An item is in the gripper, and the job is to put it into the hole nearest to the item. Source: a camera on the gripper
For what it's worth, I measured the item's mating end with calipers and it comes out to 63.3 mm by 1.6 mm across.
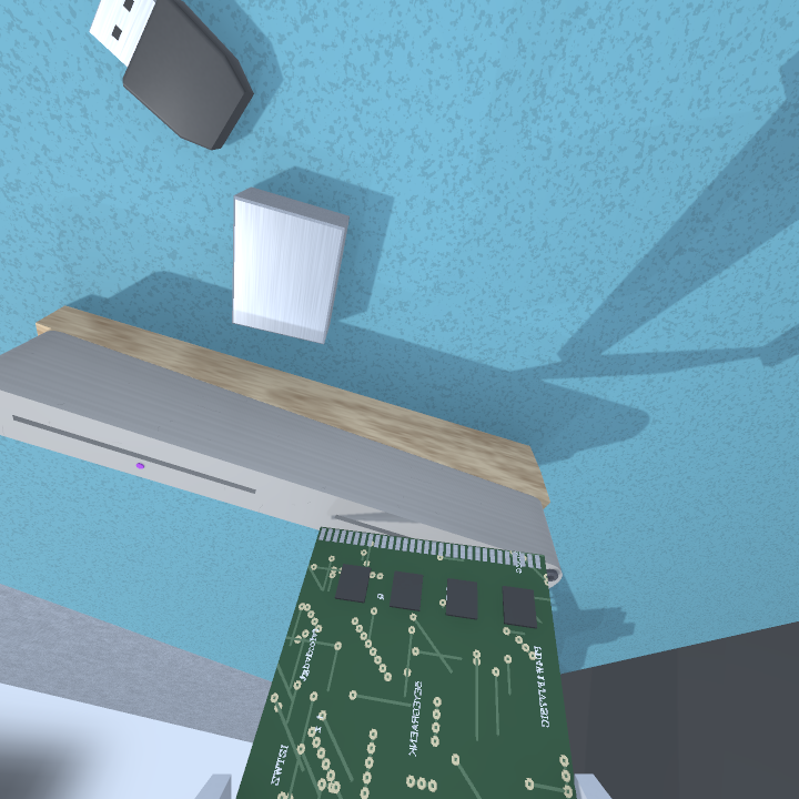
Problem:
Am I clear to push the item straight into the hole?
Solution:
Not yet. Swing the item's tail end 5° right and 9° closer to the camera, pivoting on its leading end. Turn it 22° clockwise, as seen from its tail end. Move the item 1.3 mm right and 10.5 mm farther from the camera. Then slide it straight in.
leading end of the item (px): (428, 541)
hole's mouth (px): (432, 546)
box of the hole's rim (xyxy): [336, 515, 521, 574]
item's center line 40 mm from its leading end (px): (411, 726)
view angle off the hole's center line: 57°
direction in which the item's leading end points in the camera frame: [0.14, -0.69, 0.71]
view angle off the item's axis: 65°
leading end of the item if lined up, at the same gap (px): (432, 562)
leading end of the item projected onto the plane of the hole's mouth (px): (428, 525)
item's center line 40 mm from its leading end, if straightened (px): (426, 721)
